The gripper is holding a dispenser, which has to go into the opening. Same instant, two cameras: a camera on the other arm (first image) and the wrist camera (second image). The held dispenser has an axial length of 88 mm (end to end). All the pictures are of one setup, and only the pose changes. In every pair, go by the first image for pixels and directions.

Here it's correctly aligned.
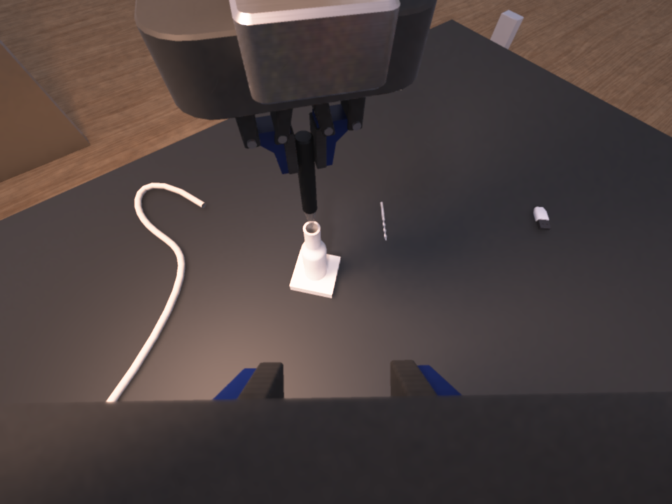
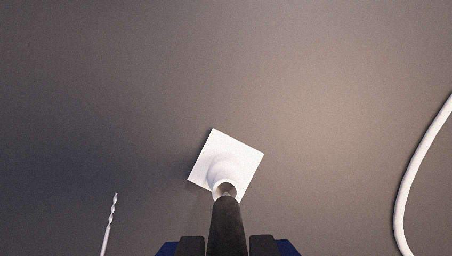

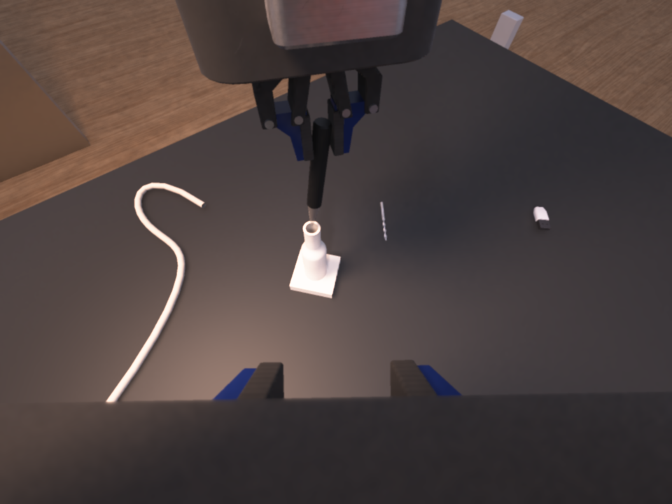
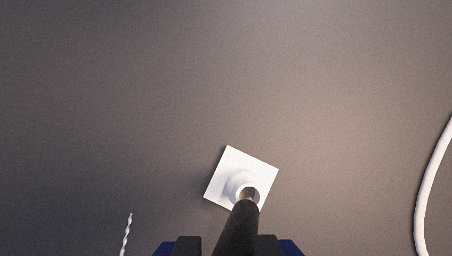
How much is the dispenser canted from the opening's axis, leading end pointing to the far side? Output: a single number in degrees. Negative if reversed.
-6

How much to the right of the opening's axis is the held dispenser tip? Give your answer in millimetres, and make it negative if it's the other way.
0.3
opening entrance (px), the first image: (311, 228)
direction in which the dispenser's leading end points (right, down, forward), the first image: [-0.13, 0.58, 0.81]
